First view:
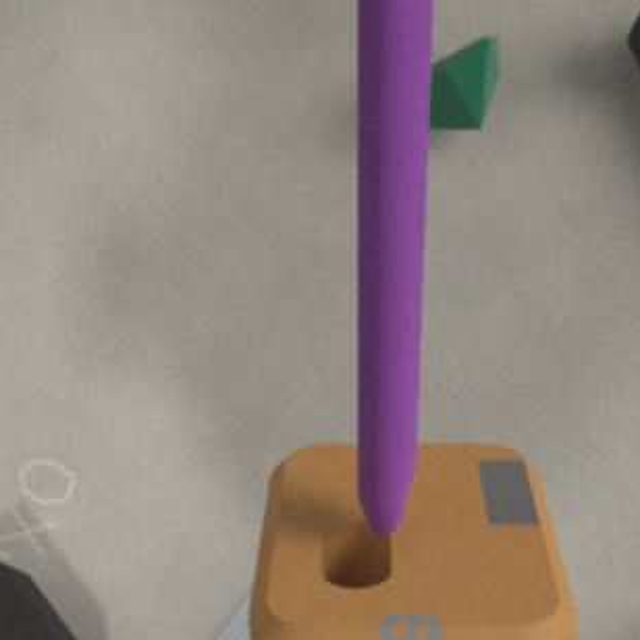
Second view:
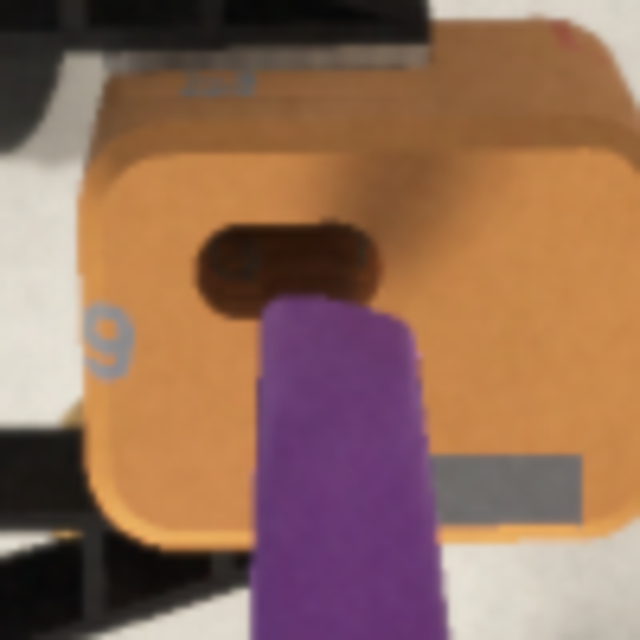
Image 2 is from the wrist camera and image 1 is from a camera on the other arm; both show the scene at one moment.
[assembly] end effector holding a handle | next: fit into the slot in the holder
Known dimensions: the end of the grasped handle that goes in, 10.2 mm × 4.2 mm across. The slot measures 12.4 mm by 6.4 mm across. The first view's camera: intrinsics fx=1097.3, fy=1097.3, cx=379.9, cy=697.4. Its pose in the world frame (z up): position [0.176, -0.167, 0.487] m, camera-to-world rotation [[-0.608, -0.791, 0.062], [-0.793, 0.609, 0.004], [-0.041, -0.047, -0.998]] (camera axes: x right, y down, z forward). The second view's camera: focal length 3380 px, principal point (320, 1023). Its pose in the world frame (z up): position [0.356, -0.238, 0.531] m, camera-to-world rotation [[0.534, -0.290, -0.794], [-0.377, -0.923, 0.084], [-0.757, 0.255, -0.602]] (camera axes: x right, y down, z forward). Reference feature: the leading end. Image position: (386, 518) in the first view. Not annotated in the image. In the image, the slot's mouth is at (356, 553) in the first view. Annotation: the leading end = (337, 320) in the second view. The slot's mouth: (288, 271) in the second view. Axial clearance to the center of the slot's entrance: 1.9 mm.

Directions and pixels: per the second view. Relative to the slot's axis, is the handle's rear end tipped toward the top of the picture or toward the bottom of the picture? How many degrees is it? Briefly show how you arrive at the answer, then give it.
Leading end at (337, 320)
50 mm back along its center line: (347, 578)
If it were straight, that would be at (353, 566)
The difference has a component of 12.2 px toward the bottom of the picture
At about 18.42 px/mm, that's 12.2 / 18.42 = 0.7 mm
Its rear end leans asin(0.7 / 50) = 1° that way, so its leading end points toward the top of the picture
=> 1° down
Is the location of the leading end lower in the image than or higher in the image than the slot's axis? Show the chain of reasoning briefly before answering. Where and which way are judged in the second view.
Leading end at (337, 320), slot at (288, 271)
Gap along the axis ≈ 1.9 mm
Pushed straight in, it lands at (336, 313)
Its miss has a component of 41.9 px toward the bottom of the picture
Scale that way ≈ 15.17 px/mm
Offset = 41.9 / 15.17 = 2.8 mm
=> Lower
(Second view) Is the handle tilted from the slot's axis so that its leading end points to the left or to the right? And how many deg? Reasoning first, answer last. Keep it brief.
Leading end at (337, 320)
50 mm back along its center line: (347, 578)
If it were straight, that would be at (353, 566)
The difference has a component of 5.9 px to the left
At about 19.26 px/mm, that's 5.9 / 19.26 = 0.3 mm
Its rear end leans asin(0.3 / 50) = 0° that way
=> 0°
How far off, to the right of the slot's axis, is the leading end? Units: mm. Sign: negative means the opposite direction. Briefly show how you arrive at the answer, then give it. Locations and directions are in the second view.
Leading end at (337, 320), slot at (288, 271)
Gap along the axis ≈ 1.9 mm
Pushed straight in, it lands at (336, 313)
Its miss has a component of 48.1 px to the right
Scale that way ≈ 15.28 px/mm
Offset = 48.1 / 15.28 = 3.1 mm
=> +3.1
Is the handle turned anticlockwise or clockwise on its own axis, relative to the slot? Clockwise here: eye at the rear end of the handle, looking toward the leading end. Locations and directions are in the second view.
Clockwise
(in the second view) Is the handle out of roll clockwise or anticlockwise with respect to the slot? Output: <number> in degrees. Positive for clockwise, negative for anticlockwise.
+12
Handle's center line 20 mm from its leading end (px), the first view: (391, 299)
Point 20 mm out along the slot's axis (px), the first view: (353, 335)
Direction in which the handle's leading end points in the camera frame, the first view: [-0.01, 0.79, 0.61]
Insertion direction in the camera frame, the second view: [-0.01, -0.44, 0.90]
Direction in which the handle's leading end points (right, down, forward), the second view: [-0.01, -0.45, 0.89]
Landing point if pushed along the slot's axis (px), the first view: (386, 536)
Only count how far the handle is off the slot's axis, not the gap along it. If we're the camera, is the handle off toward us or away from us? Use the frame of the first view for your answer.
away from us
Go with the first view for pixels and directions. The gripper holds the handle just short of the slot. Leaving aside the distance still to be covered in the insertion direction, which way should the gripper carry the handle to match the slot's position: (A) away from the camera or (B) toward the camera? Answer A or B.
B
